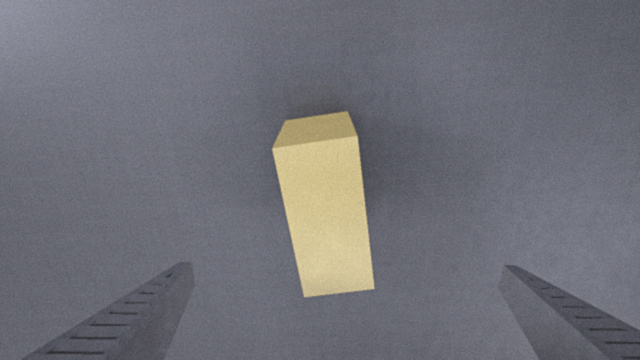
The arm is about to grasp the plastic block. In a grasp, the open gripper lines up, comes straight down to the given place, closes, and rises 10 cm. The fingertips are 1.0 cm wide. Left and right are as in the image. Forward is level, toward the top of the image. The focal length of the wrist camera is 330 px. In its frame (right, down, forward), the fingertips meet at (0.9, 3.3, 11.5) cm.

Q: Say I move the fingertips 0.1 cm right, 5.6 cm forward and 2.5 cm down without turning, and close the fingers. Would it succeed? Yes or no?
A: No

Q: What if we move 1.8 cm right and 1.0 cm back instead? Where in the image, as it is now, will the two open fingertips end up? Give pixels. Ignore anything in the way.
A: (246, 297) and (543, 299)

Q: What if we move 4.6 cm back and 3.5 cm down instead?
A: (232, 304) and (445, 305)
